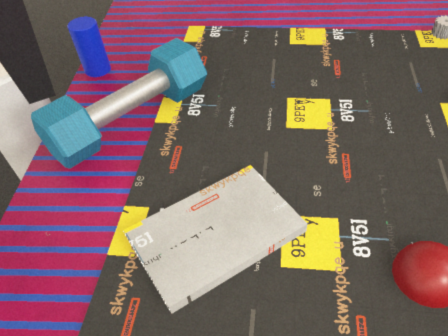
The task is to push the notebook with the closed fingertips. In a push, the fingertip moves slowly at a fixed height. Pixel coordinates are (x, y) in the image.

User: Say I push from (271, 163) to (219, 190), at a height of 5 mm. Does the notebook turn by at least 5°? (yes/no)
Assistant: yes
